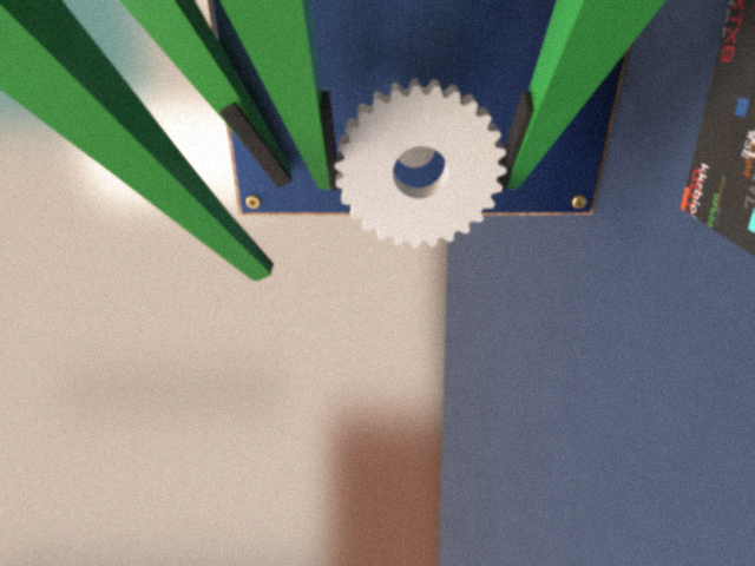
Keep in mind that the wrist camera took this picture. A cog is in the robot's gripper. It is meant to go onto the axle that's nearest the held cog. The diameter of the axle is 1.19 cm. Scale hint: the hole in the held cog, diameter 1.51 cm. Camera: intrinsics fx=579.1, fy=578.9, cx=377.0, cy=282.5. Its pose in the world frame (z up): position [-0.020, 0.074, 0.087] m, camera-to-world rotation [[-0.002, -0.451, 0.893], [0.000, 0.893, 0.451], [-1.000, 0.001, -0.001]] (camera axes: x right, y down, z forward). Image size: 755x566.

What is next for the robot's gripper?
It's lined up and straight, so push it straight on.
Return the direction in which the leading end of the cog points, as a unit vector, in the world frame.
[0.99, -0.11, 0.00]
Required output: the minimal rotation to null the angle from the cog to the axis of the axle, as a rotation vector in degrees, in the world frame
[0, 0, 0]
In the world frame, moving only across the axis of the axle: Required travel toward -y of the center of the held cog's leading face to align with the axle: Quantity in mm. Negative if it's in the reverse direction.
0.0
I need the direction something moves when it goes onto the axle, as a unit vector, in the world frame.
[0.99, -0.11, 0.00]
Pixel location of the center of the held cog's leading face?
(418,163)
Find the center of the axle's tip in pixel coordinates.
(415,148)
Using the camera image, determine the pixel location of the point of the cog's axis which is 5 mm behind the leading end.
(419,169)
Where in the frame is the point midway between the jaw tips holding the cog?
(417,181)
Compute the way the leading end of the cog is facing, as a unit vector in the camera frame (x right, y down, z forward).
[0.00, -0.54, 0.84]
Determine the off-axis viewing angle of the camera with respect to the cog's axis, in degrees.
21
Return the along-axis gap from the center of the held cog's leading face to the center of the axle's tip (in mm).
11.7
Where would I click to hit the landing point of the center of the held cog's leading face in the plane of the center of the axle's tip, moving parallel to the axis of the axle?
(416,148)
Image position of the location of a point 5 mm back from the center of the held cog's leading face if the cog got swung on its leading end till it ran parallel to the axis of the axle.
(419,170)
